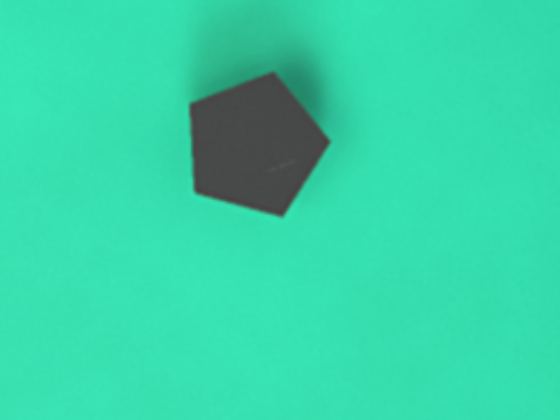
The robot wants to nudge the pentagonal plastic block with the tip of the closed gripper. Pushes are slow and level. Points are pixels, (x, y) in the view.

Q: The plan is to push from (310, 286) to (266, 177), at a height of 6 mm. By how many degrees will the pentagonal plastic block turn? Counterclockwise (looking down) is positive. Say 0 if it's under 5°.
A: 0
